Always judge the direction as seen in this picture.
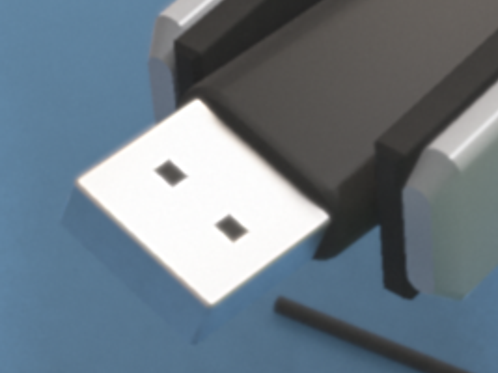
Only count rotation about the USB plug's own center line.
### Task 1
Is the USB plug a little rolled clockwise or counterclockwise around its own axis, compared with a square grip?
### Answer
Clockwise
